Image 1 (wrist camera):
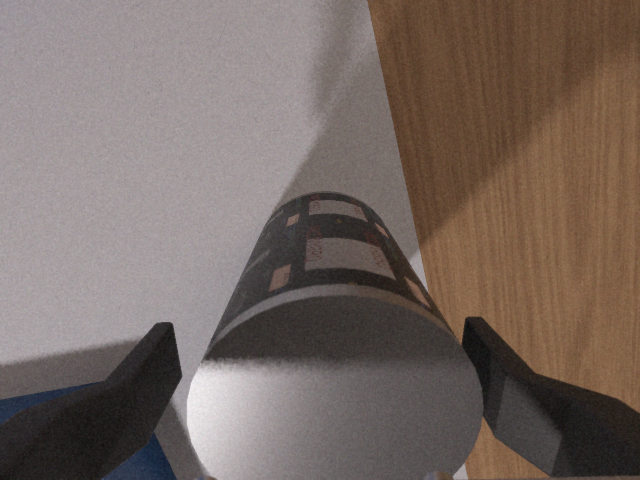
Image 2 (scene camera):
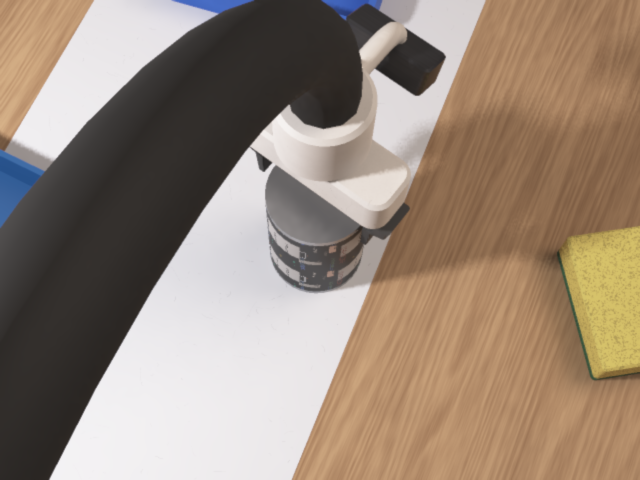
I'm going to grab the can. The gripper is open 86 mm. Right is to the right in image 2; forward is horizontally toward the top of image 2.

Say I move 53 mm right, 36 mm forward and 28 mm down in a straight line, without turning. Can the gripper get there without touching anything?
Yes
